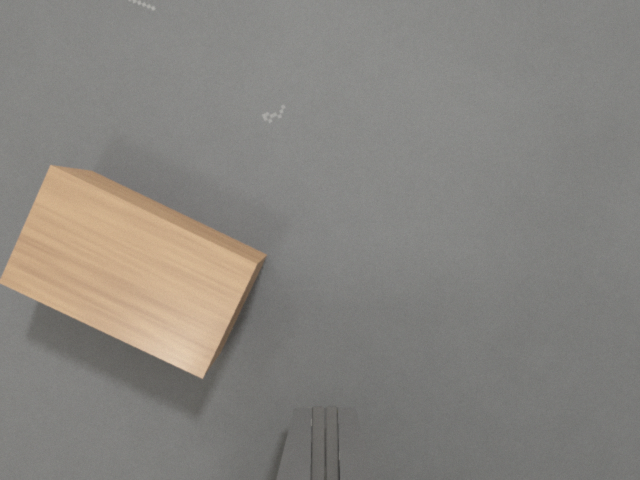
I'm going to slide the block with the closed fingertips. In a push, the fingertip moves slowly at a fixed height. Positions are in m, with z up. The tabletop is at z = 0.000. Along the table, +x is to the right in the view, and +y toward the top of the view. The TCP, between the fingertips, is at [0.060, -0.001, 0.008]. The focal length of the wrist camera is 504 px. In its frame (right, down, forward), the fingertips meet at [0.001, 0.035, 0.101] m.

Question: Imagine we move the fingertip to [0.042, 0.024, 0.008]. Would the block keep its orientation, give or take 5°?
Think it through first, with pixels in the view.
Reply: The push goes from [324, 417] to [231, 291].
In the view, it goes mostly up.
The center of mass is at [143, 267].
The push's line passes right of the center of mass.
Pushing up, right of the center of mass, turns it counterclockwise.
Answer: No.
